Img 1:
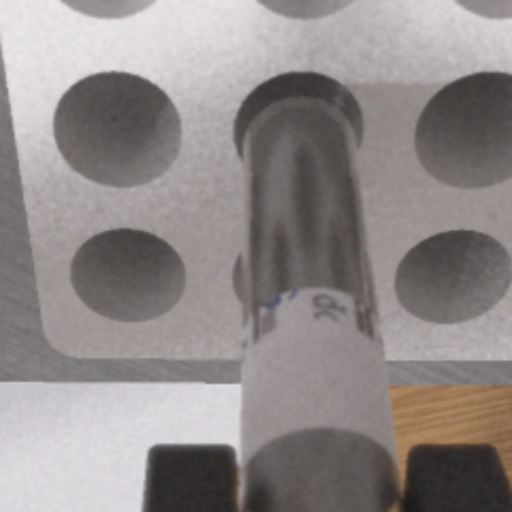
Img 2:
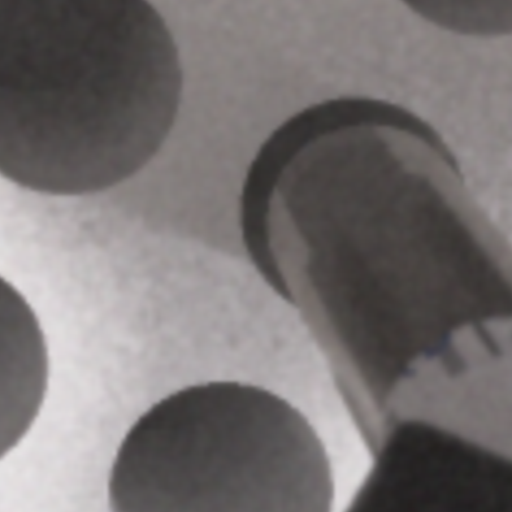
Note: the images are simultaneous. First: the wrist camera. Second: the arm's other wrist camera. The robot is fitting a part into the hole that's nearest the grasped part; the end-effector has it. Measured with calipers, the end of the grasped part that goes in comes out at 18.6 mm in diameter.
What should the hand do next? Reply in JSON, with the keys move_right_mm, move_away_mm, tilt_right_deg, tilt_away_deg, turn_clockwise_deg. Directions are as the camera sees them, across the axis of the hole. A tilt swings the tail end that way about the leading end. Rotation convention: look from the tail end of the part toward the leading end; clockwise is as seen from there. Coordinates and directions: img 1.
{"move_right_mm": 0.0, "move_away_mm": -0.3, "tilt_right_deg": 0, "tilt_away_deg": 3, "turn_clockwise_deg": 0}

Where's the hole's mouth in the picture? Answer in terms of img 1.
[298, 132]

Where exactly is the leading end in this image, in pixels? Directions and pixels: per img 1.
[299, 146]

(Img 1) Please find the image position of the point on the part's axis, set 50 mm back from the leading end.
[310, 331]

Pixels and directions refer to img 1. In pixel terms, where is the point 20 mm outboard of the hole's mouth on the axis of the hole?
[302, 200]

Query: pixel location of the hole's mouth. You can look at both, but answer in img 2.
[353, 209]

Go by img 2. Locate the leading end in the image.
[363, 217]

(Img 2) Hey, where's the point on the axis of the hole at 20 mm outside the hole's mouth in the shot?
[400, 268]

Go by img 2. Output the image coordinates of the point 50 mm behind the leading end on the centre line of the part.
[496, 426]

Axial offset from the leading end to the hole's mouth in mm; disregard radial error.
4.0 mm

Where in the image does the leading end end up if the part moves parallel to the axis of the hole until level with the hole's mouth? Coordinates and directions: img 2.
[354, 207]

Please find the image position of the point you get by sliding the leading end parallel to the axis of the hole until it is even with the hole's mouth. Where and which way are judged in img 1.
[298, 133]

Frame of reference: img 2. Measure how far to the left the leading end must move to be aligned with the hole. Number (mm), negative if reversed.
+0.1
